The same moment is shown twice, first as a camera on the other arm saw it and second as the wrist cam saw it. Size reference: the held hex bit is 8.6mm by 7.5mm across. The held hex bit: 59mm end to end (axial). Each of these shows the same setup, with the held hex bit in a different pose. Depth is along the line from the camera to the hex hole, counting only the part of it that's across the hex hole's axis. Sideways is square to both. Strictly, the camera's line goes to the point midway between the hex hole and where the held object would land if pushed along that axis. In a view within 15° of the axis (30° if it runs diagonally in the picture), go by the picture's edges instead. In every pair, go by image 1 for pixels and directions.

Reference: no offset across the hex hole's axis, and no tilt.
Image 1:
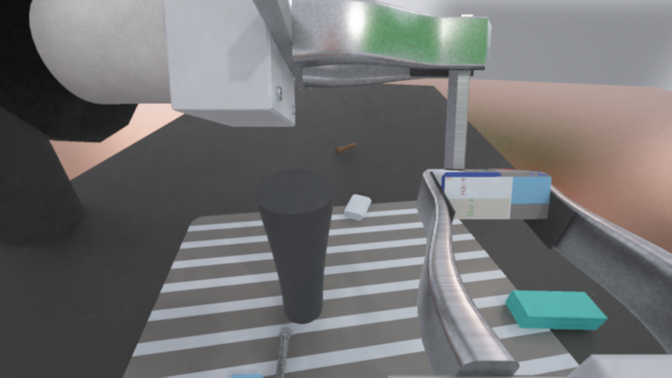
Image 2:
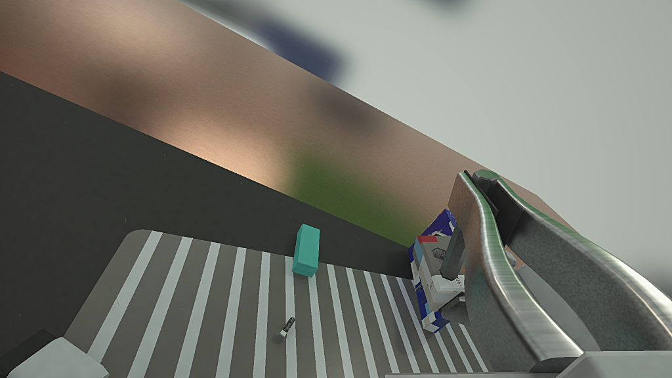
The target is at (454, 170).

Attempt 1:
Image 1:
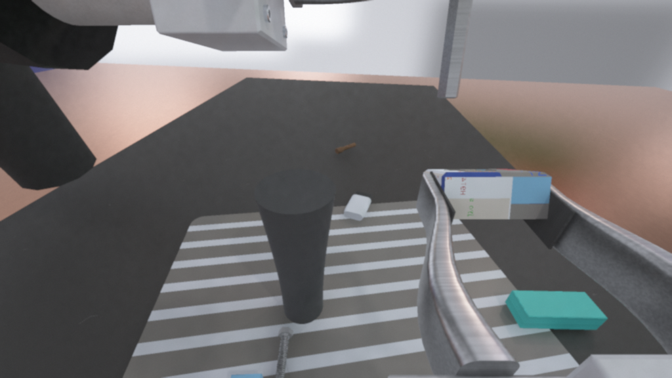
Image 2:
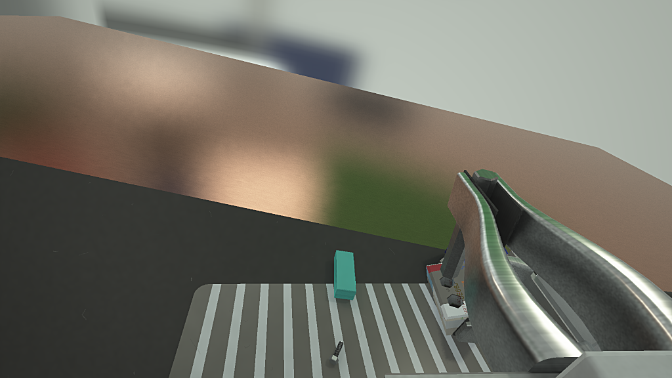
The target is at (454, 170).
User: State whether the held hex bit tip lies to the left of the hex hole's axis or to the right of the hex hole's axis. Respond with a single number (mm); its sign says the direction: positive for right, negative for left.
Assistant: -4.1

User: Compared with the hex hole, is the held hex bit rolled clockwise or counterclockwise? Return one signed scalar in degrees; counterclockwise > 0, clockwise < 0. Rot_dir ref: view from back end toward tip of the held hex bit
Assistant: -2

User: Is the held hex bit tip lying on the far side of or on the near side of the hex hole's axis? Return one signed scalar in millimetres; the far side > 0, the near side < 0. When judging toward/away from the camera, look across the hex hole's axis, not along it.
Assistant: +3.0
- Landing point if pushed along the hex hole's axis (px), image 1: (443, 169)

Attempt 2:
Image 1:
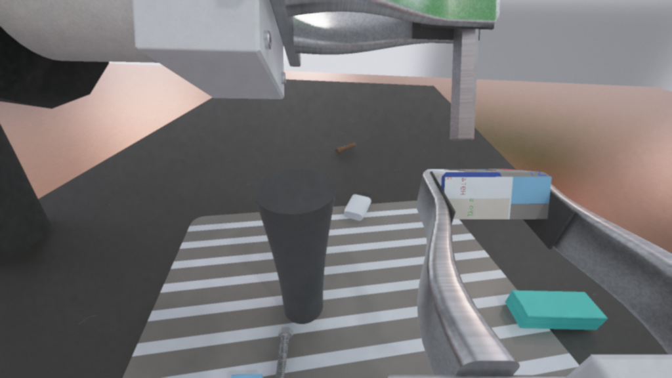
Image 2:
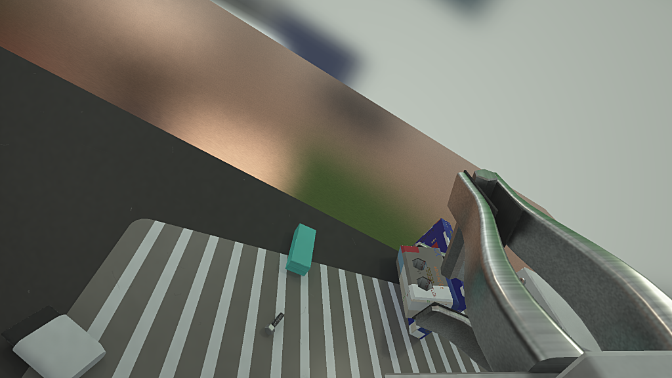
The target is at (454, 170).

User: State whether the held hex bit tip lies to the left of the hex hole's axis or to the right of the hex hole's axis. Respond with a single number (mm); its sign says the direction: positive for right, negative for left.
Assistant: +2.1

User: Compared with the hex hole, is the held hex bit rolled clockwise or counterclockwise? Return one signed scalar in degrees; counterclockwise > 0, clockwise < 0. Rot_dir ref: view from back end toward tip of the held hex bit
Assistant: -11

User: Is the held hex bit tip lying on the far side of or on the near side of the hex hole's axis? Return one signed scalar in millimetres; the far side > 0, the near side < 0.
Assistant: -8.7
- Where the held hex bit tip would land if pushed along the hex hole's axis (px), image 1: (460, 171)

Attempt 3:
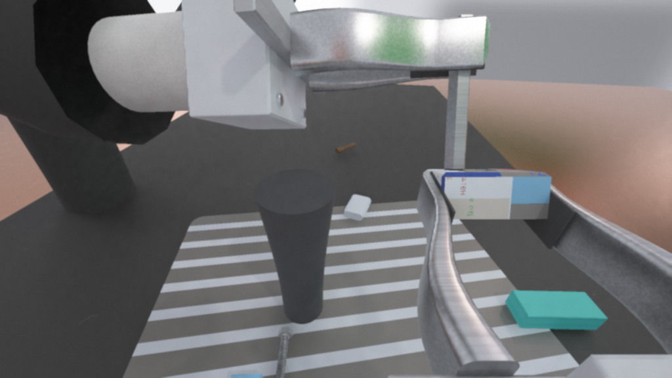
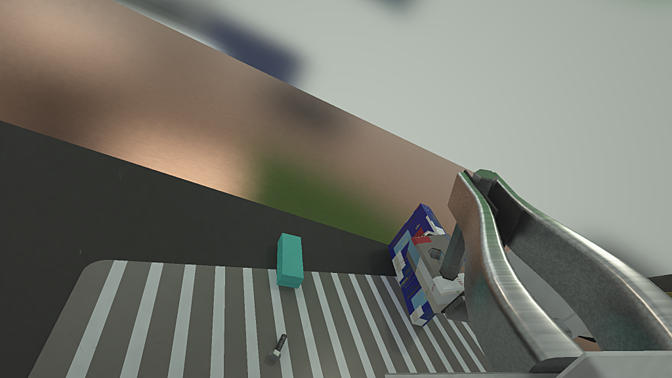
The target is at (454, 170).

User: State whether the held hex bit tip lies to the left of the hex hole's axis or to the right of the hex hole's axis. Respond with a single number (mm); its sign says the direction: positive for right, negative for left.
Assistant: 0.0

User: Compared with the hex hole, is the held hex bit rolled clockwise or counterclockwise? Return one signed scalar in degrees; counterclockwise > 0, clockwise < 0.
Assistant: 0

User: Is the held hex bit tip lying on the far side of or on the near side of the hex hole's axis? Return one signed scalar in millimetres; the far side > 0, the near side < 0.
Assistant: -0.1
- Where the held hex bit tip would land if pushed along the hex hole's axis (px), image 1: (454, 170)

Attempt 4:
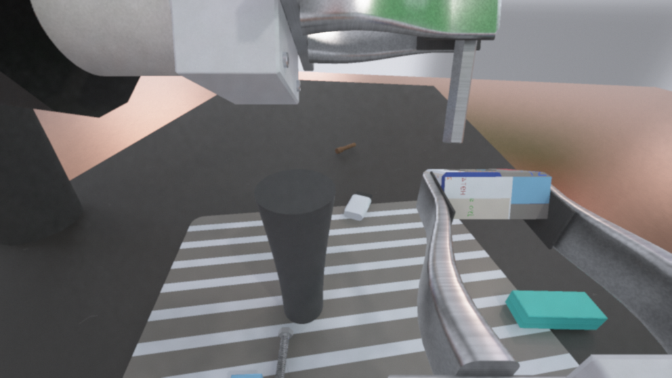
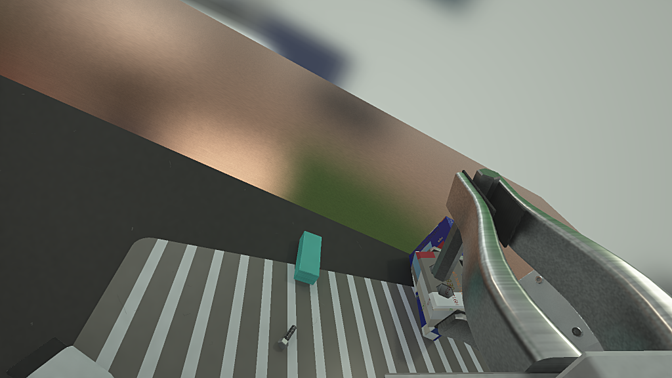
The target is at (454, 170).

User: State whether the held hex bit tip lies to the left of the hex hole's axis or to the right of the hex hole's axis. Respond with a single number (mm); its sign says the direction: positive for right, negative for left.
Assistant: -1.3

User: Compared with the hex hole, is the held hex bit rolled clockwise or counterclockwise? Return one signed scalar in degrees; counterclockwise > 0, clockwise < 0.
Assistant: -1

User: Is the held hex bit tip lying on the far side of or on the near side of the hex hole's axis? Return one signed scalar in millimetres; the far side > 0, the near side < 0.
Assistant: +4.9
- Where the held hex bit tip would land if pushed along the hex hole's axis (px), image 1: (451, 169)

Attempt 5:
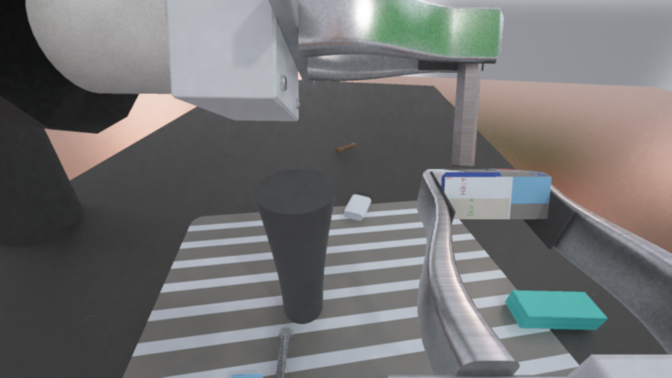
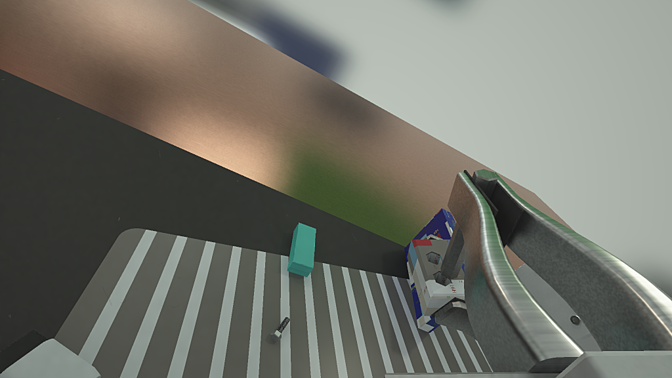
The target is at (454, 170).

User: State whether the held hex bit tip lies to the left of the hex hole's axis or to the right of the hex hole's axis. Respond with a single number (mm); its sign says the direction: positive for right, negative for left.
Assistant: +3.1

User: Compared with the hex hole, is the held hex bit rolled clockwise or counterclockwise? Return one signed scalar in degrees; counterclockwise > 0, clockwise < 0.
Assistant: -12

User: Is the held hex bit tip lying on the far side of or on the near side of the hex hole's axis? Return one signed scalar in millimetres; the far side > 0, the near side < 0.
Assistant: -2.3
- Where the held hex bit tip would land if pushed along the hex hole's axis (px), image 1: (462, 170)
